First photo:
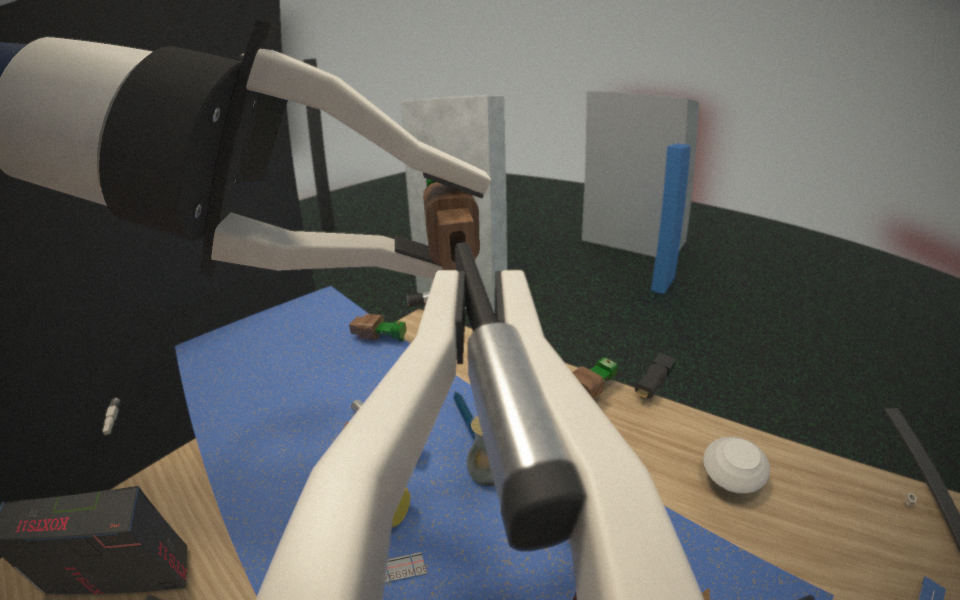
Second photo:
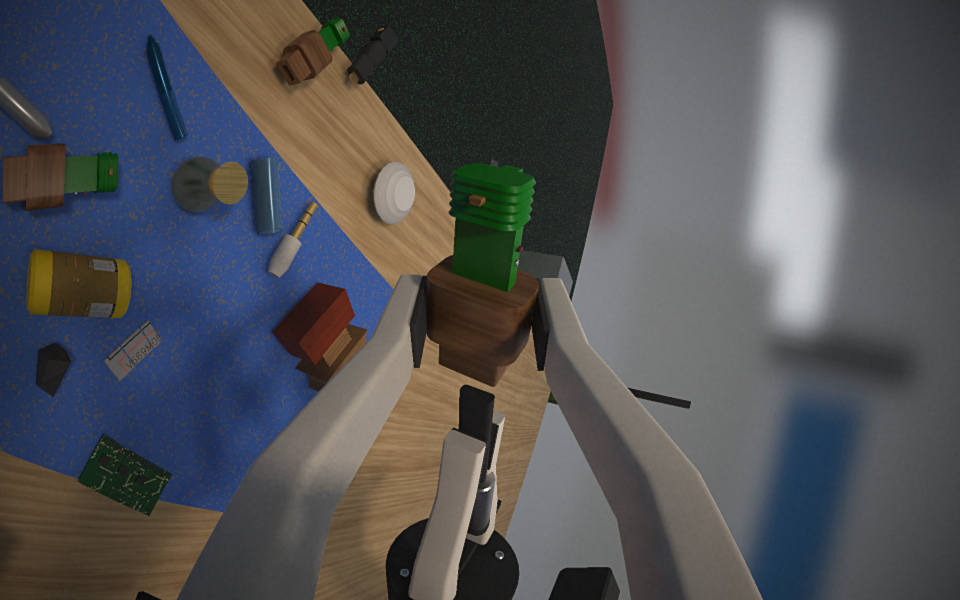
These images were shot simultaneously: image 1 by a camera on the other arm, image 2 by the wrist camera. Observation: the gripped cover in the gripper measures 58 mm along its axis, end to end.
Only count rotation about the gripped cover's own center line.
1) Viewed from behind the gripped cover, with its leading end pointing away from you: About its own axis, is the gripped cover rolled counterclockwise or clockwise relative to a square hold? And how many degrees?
Clockwise, 26.2 degrees
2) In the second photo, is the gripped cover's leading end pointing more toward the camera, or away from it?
Away
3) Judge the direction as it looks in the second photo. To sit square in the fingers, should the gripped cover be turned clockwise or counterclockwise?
Counterclockwise
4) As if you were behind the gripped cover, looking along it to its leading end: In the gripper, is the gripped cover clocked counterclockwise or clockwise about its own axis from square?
Clockwise
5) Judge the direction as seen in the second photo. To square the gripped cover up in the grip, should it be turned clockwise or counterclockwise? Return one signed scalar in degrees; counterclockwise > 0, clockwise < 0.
+26.2
